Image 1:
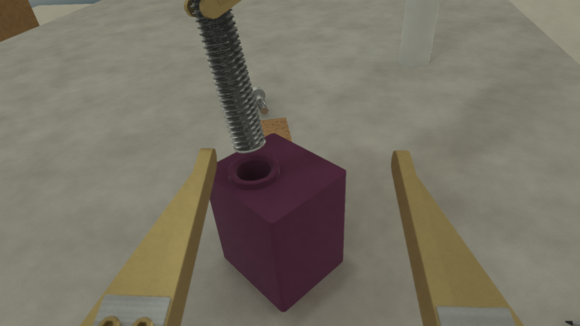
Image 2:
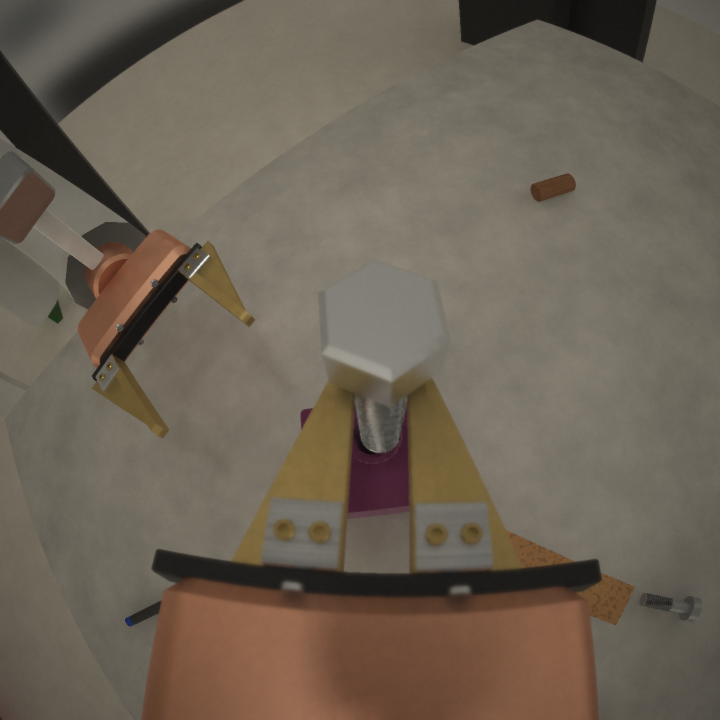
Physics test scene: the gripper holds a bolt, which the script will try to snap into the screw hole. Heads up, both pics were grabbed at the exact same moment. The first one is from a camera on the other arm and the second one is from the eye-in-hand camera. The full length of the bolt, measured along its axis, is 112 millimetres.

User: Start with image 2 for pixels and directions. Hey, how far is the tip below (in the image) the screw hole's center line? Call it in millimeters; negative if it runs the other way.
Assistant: 3

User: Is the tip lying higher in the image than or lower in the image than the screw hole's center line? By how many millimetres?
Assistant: 3 mm lower

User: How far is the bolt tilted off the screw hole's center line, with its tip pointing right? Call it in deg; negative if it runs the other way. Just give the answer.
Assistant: -8

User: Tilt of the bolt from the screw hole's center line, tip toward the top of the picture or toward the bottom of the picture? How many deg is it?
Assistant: 3° down

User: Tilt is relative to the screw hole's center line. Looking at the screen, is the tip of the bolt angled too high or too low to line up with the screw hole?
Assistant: Too low
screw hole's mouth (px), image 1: (253, 167)
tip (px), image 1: (249, 145)
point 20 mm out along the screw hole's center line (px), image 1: (249, 139)
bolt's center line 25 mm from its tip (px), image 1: (239, 106)
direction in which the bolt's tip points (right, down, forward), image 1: [0.19, 0.84, 0.51]
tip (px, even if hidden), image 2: (380, 434)
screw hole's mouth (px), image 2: (372, 433)
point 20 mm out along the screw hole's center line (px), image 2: (365, 424)
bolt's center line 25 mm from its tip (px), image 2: (380, 419)
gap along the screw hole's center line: 11 mm
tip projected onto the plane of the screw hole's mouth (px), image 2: (383, 439)
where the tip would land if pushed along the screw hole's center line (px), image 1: (252, 161)

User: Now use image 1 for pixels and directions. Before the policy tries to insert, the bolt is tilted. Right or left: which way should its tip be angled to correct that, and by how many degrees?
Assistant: Left, 6 degrees

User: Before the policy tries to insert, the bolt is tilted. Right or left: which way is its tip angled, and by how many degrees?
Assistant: Right, 6 degrees
